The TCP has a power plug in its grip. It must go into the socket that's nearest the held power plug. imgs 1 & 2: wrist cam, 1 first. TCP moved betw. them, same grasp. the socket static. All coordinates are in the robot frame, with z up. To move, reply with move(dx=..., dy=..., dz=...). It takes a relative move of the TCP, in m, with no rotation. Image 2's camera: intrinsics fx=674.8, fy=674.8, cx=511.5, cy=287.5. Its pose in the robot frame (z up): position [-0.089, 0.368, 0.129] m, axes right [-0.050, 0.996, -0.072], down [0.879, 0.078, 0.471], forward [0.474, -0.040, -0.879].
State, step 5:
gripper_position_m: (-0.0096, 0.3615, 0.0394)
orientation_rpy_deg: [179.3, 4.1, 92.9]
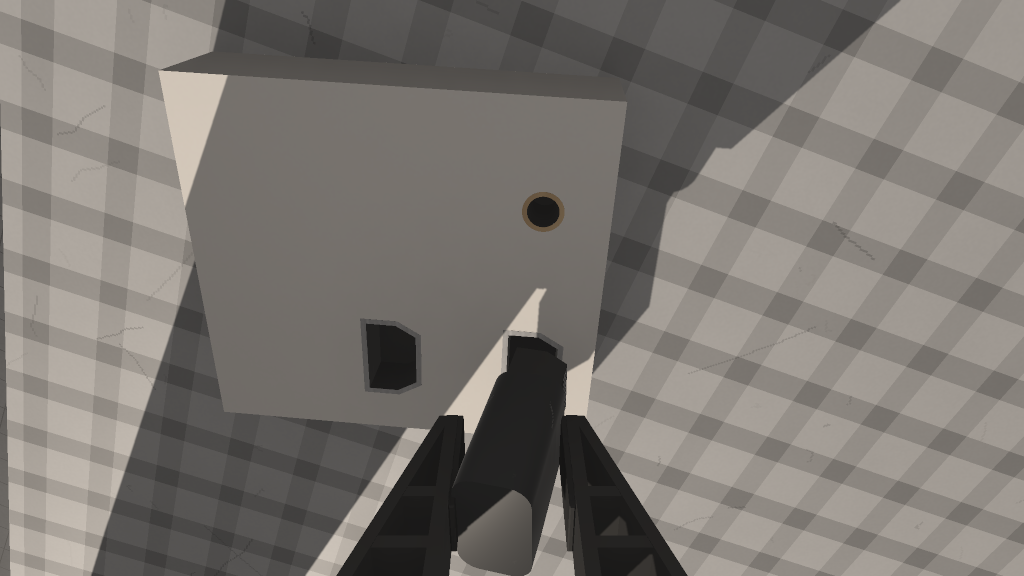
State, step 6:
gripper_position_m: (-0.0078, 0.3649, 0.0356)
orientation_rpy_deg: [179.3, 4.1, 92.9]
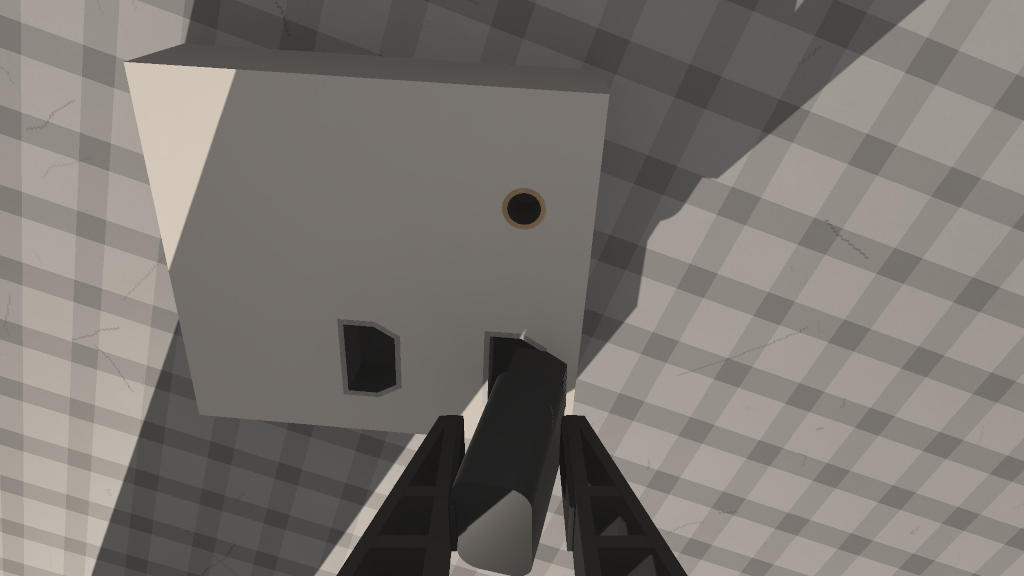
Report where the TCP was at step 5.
(-0.0096, 0.3615, 0.0394)
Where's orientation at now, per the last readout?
[179.3, 4.1, 92.9]
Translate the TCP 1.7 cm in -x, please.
move(dx=-0.0170, dy=0.0000, dz=0.0000)
